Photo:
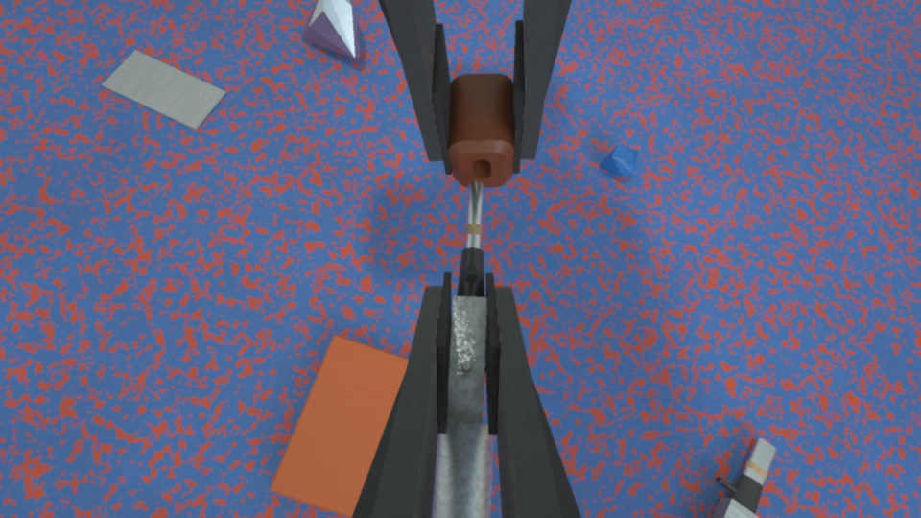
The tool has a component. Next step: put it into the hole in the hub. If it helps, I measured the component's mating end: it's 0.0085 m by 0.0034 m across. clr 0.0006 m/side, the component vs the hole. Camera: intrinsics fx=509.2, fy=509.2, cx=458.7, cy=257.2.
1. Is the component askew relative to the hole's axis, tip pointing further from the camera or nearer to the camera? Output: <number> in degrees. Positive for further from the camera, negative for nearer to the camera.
-1
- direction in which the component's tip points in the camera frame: [0.05, -0.95, 0.29]
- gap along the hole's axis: 5 mm
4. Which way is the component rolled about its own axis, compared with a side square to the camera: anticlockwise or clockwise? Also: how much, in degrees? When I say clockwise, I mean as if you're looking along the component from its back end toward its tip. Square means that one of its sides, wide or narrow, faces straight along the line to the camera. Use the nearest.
0 degrees
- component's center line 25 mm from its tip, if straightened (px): [474, 286]
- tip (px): [476, 188]
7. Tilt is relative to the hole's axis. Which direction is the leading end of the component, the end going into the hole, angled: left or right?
right
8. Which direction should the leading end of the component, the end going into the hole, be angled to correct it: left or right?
left
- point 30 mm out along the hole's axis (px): [480, 287]
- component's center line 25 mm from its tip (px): [471, 287]
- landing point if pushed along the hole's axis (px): [476, 170]
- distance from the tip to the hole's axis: 1 mm
